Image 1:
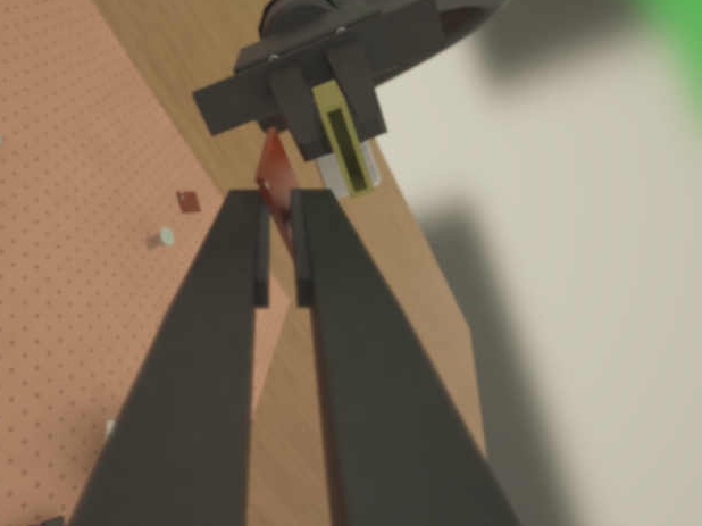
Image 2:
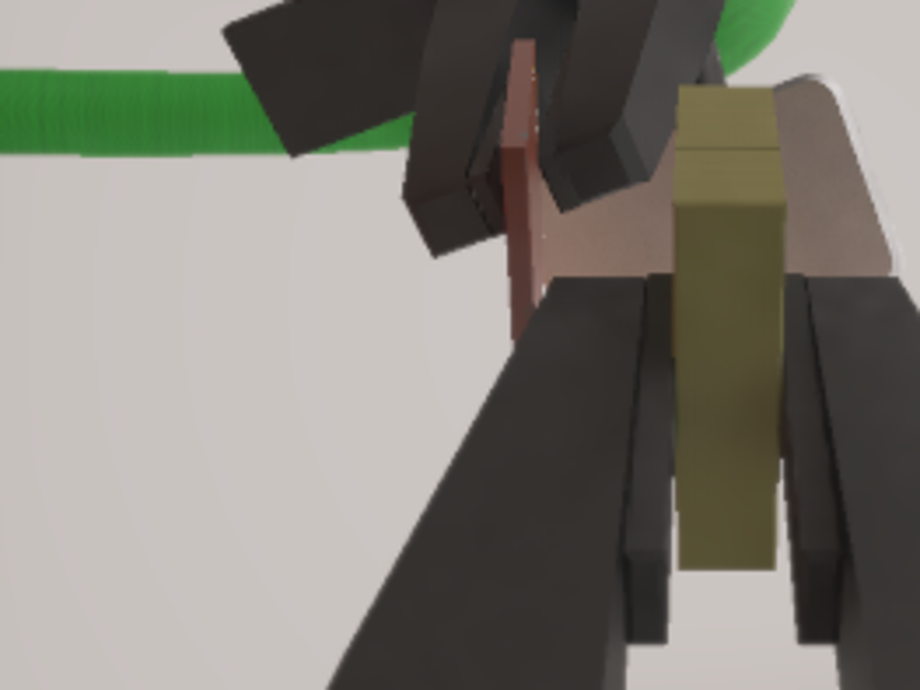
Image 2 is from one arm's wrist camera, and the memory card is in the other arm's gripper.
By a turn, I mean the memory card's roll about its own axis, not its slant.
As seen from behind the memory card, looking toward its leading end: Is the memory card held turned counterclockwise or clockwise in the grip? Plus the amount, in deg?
counterclockwise, 22 degrees

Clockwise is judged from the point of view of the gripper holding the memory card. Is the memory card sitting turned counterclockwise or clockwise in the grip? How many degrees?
counterclockwise, 22 degrees

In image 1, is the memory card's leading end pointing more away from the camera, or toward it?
away

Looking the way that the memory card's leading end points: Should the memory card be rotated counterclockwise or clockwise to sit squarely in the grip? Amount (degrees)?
clockwise, 22 degrees

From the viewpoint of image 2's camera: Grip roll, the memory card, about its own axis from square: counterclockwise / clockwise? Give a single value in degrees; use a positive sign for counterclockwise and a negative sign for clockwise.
-22
